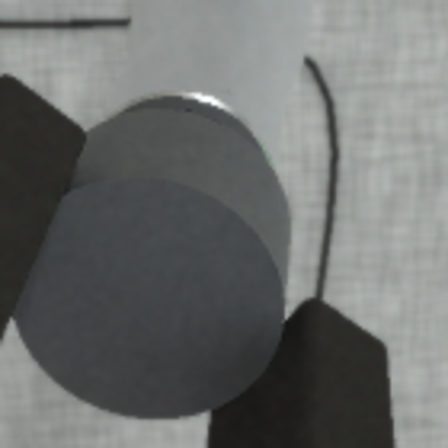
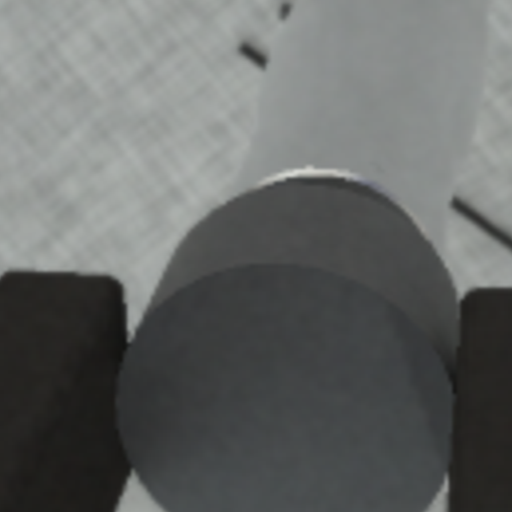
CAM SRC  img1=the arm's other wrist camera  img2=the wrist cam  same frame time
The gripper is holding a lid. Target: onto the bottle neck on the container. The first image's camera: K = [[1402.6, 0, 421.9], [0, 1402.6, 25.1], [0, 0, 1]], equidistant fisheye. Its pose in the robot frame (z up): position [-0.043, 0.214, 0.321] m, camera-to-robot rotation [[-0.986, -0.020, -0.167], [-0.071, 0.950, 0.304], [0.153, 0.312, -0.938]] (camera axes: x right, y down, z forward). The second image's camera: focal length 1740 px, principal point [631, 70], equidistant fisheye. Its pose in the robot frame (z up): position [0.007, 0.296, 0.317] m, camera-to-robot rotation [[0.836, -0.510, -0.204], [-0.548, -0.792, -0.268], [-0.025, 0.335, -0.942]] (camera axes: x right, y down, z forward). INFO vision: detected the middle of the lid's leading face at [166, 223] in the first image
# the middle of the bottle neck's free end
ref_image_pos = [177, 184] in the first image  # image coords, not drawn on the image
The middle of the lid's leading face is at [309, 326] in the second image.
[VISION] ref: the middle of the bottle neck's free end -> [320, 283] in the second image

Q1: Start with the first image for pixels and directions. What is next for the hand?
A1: It's lined up and straight, so slide it straight on.
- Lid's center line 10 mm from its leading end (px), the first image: [151, 282]
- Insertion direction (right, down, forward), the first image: [-0.05, -0.31, 0.95]
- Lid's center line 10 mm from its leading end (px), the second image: [291, 395]
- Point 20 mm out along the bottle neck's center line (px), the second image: [286, 415]
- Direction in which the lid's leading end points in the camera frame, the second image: [-0.06, -0.28, 0.96]
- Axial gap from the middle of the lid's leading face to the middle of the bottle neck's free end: 8 mm
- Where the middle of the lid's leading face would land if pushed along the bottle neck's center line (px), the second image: [321, 281]
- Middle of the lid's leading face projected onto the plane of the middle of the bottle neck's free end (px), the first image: [176, 185]
